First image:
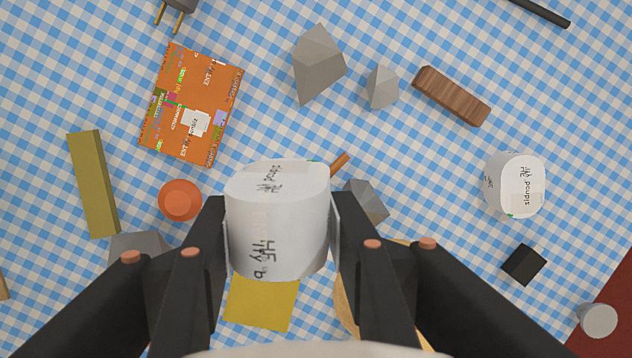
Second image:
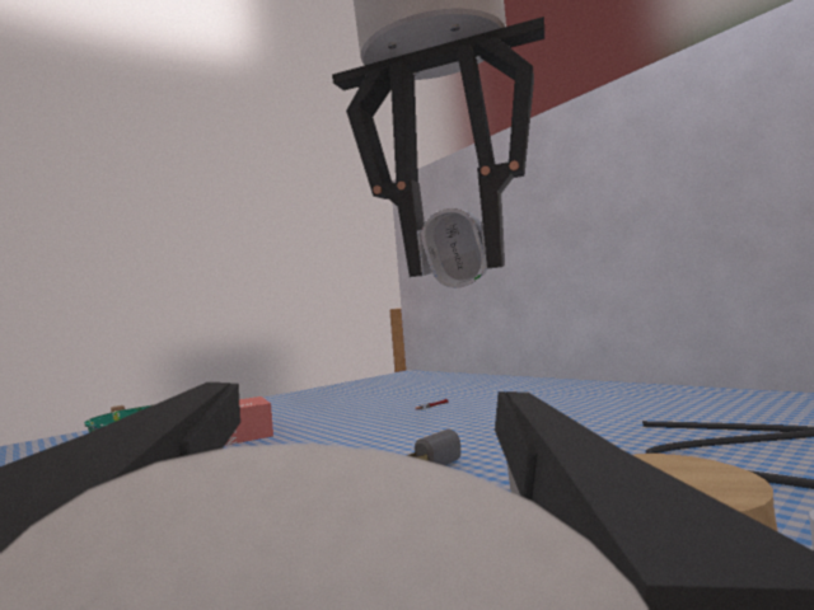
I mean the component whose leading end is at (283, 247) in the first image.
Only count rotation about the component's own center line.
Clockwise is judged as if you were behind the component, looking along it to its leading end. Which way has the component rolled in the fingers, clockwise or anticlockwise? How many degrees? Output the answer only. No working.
11.0 degrees clockwise
